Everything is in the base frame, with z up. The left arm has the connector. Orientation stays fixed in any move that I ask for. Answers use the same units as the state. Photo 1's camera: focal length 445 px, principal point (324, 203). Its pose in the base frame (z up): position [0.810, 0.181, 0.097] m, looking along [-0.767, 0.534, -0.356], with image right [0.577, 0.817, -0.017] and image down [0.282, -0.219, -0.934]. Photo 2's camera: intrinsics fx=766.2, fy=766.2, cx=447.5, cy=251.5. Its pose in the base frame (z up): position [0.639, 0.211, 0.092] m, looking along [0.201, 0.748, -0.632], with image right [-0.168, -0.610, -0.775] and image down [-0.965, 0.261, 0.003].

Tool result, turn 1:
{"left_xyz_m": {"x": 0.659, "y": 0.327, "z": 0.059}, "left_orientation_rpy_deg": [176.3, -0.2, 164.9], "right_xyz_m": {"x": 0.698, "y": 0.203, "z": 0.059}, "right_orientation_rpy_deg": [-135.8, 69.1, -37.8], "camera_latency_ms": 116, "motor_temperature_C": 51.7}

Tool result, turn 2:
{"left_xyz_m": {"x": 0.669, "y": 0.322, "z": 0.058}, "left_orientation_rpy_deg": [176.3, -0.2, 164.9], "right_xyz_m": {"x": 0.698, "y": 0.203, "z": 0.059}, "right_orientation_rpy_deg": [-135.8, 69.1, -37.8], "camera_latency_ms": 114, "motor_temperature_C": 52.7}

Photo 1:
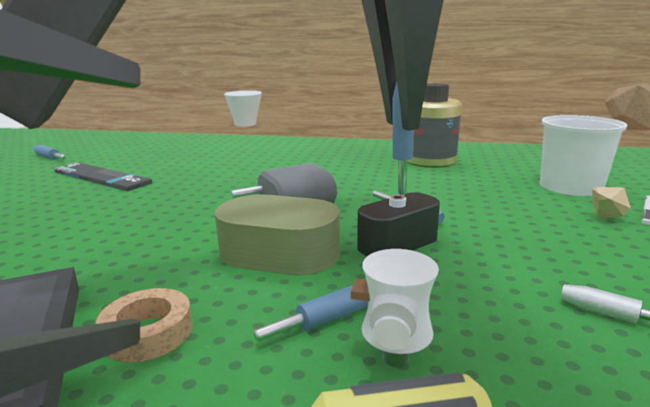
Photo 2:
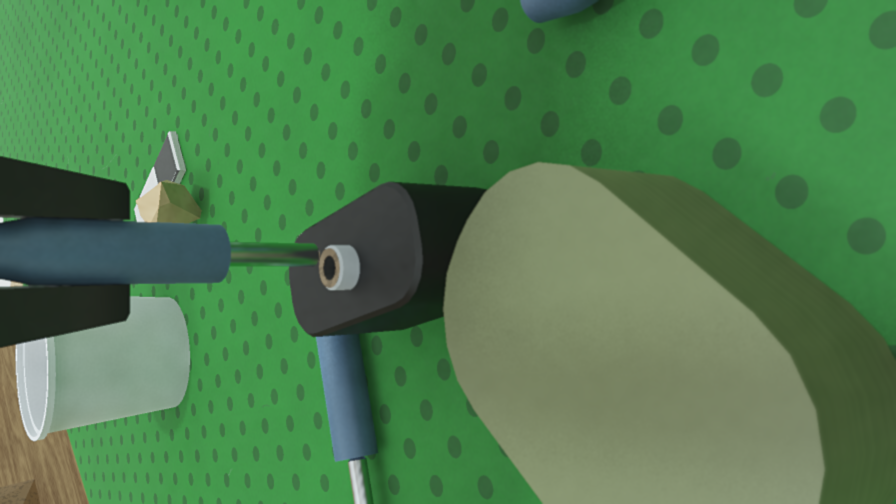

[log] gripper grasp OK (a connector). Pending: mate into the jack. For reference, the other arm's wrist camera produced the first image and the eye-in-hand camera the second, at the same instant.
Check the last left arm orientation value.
[176.3, -0.2, 164.9]

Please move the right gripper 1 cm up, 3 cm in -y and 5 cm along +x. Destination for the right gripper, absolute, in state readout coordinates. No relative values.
{"x": 0.748, "y": 0.173, "z": 0.069}
